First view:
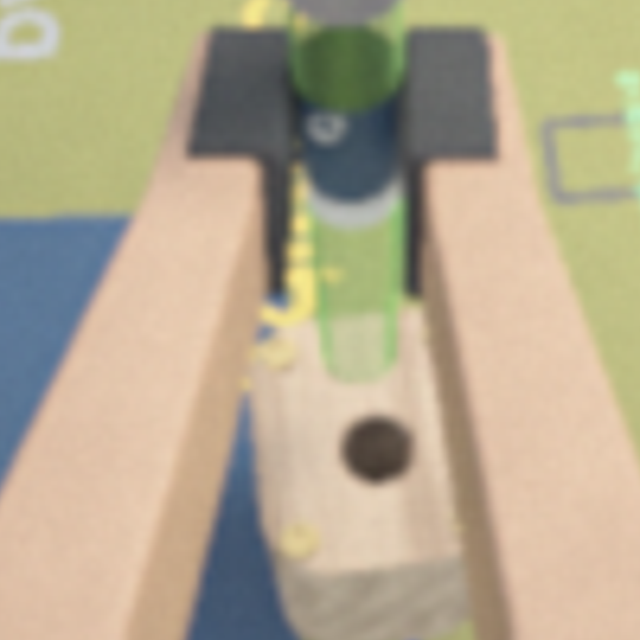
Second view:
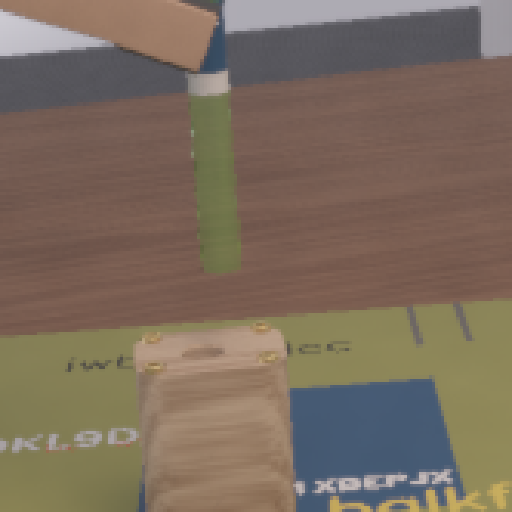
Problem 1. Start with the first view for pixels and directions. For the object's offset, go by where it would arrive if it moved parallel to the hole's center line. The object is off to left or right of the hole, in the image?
Left
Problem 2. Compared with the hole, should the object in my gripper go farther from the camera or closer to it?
It should go closer to the camera.
